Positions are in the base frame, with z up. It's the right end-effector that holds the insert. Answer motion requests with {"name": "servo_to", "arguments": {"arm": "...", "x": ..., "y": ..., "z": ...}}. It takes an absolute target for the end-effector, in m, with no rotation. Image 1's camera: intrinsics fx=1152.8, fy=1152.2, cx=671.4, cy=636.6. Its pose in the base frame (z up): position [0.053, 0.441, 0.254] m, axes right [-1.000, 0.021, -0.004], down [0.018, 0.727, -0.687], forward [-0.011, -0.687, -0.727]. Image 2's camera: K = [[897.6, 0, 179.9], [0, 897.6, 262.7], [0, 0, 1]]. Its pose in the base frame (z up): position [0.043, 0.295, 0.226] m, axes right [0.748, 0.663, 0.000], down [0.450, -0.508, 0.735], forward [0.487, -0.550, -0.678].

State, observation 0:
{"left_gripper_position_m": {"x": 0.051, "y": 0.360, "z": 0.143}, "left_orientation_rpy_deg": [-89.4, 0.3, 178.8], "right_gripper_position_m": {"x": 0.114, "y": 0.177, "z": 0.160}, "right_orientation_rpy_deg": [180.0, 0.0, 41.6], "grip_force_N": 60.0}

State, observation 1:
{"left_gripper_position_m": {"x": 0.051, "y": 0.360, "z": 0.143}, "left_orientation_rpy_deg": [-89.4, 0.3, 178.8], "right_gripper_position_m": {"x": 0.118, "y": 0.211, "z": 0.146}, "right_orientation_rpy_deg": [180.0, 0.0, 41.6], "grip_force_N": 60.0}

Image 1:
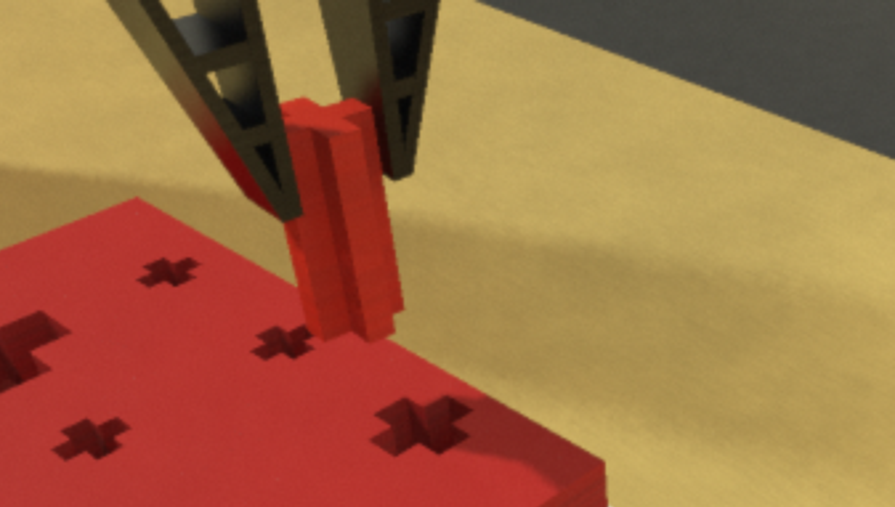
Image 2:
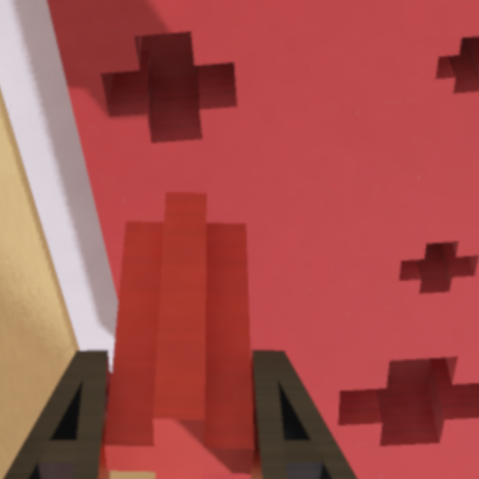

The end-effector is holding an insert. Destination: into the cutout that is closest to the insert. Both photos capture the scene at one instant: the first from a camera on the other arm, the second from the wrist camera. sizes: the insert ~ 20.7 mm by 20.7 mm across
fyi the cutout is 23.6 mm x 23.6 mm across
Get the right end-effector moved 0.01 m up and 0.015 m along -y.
{"name": "servo_to", "arguments": {"arm": "right", "x": 0.118, "y": 0.196, "z": 0.156}}

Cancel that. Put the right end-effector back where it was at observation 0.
{"name": "servo_to", "arguments": {"arm": "right", "x": 0.114, "y": 0.177, "z": 0.160}}

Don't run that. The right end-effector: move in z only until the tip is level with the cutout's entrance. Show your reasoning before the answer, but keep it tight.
Now at {"x": 0.118, "y": 0.211, "z": 0.146}
Move by {"x": 0.000, "y": 0.000, "z": -0.022}
x: 0.118 + 0.000 = 0.118
y: 0.211 + 0.000 = 0.211
z: 0.146 - 0.022 = 0.124
Answer: {"name": "servo_to", "arguments": {"arm": "right", "x": 0.118, "y": 0.211, "z": 0.124}}
